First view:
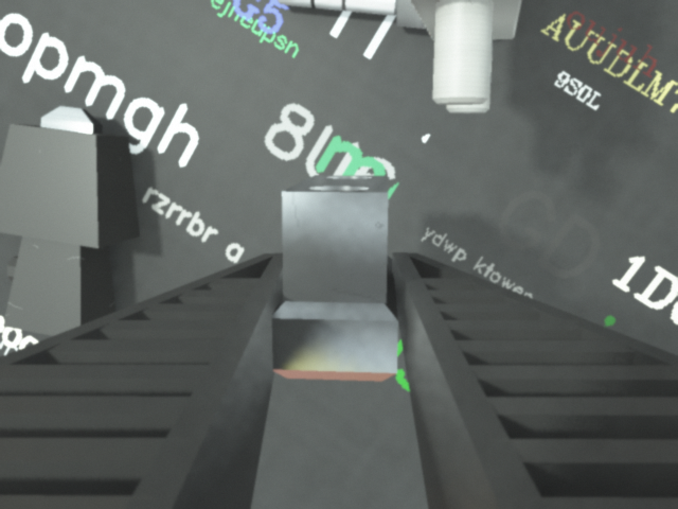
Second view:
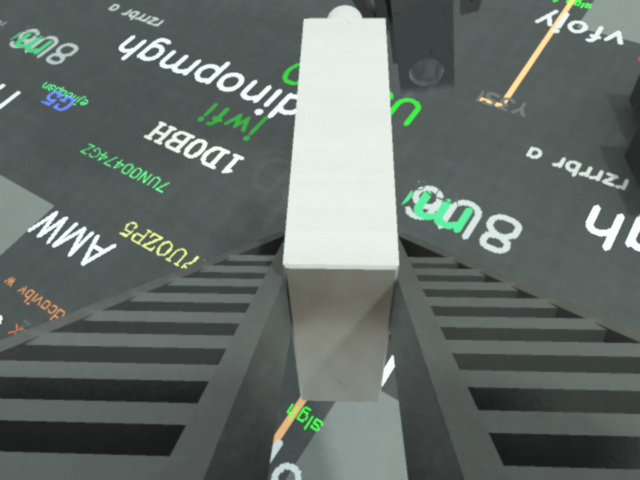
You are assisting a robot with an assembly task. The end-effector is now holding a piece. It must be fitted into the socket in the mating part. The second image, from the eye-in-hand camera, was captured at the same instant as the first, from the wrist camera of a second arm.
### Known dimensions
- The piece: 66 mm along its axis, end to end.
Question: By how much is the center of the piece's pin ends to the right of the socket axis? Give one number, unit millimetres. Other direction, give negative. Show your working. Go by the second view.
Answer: Tip at [344, 72], socket at [423, 25]
Gap along the axis ≈ 11.0 mm
Pushed straight in, it lands at [344, 41]
Its miss has a component of 79.5 px to the left
Scale that way ≈ 4.48 px/mm
Offset = 79.5 / 4.48 = 17.7 mm
=> -17.7
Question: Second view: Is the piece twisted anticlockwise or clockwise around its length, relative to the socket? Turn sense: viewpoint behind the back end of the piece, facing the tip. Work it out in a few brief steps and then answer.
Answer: Across its tip, its midline runs from [328, 72] to [360, 72]
Matched to the socket, that would run from [328, 74] to [359, 70]
So it's rolled about 10° clockwise
=> clockwise
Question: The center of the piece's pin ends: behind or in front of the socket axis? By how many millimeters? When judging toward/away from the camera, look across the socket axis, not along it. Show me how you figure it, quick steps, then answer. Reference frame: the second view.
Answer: The second view: tip at [344, 72], socket at [423, 25]
The first view: tip at [464, 108], socket at [344, 182]
Let g be the gap along the axis, d the offset away from the second view's camera, and s the offset to the right in the second view
s ≈ -17.7 mm
In the second view it looks 6.3 mm out along the axis: 0.56 g + 0.82 d + 0.09 s = 6.3
In the first view it looks 11.0 mm out along the axis: 1.0 g + 0.06 d + 0.01 s = 11.0
Solving: g = 11.1 mm, d = 2.1 mm
=> 2.1 mm behind
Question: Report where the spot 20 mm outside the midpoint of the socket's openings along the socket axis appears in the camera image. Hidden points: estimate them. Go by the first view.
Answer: [344, 45]
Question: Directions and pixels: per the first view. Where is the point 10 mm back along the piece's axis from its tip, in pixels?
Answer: [467, 38]
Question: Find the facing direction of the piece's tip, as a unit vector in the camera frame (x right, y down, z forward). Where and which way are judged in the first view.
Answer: [-0.01, 0.98, 0.18]
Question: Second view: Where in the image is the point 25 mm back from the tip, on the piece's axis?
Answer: [343, 154]
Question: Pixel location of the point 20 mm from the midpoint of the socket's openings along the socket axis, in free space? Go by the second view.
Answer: [430, 84]
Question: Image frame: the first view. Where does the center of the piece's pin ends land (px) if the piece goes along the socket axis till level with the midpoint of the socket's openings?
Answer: [461, 182]
